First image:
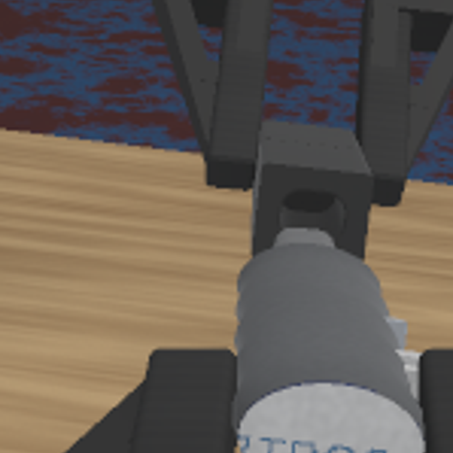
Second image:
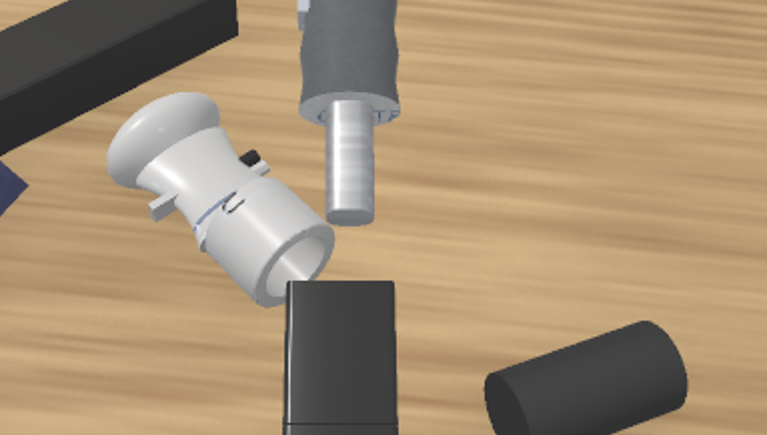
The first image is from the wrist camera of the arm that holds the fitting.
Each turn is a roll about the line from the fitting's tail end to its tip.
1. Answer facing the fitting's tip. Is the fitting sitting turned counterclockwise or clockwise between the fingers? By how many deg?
7° counterclockwise
